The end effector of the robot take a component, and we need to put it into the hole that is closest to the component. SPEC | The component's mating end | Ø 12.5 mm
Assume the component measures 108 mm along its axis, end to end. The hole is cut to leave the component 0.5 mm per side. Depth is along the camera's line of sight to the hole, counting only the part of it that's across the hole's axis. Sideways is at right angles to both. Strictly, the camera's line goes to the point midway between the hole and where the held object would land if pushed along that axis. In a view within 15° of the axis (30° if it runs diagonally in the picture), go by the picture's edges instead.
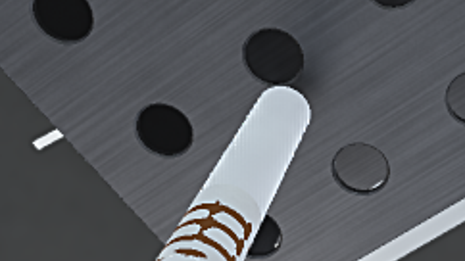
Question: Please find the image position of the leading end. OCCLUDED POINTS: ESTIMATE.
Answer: [284, 110]
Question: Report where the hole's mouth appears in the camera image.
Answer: [272, 57]
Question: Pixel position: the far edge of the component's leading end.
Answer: [273, 128]
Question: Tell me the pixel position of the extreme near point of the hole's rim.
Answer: [286, 34]
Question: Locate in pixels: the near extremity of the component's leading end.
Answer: [295, 91]
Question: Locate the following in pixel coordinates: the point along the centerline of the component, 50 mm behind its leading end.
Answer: [231, 205]
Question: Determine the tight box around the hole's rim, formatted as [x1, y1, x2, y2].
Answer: [244, 30, 301, 84]
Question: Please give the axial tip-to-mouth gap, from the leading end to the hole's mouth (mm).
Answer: 8 mm
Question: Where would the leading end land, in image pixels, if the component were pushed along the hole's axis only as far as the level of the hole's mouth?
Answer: [291, 98]
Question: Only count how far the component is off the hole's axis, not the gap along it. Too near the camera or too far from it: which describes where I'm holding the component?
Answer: Too far from it.
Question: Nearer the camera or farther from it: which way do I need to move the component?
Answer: Nearer the camera.
